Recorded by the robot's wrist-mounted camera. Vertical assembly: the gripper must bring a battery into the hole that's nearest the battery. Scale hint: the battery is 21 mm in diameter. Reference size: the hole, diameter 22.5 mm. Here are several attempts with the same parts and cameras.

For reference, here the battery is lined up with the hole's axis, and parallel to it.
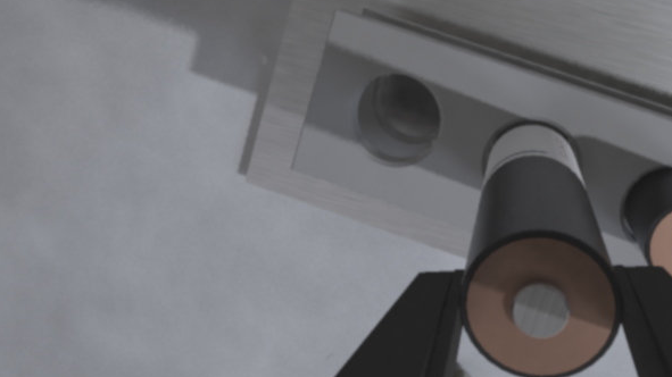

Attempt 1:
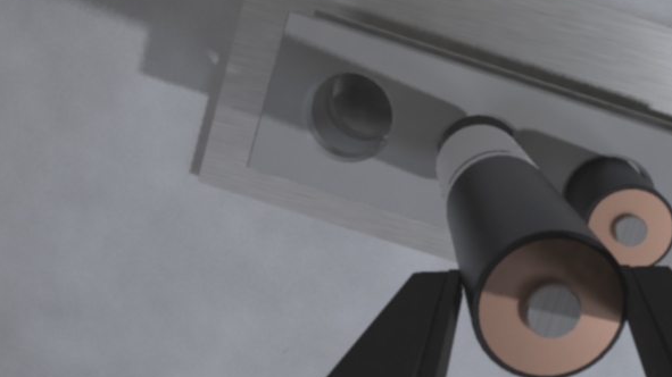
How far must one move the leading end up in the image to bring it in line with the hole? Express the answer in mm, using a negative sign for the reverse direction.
-0.5
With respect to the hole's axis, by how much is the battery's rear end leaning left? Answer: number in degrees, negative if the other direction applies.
-7
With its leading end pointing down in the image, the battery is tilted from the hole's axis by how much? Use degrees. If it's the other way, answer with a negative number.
0
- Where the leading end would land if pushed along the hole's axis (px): (478, 156)
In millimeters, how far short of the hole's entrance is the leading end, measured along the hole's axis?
Hard to tell when looking along the axis: probably 0 to 15 mm. A side view would settle it.

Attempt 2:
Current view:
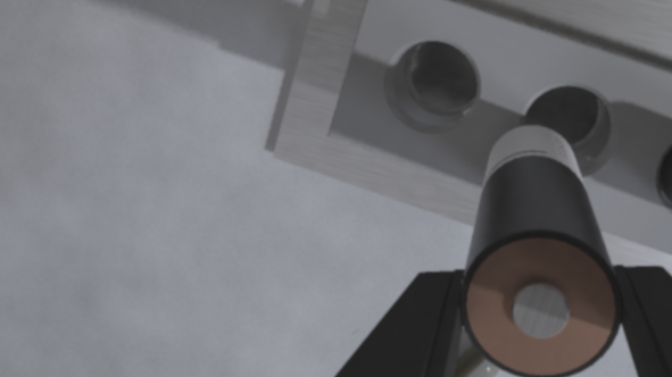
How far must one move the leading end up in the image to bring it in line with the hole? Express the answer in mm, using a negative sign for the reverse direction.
+8.0
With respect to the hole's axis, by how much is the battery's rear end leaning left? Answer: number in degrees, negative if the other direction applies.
0
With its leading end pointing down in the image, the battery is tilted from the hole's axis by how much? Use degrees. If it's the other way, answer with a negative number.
0
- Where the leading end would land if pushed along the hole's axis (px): (531, 162)
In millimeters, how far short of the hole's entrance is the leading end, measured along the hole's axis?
Hard to tell when looking along the axis: probably 0 to 9 mm. A side view would settle it.
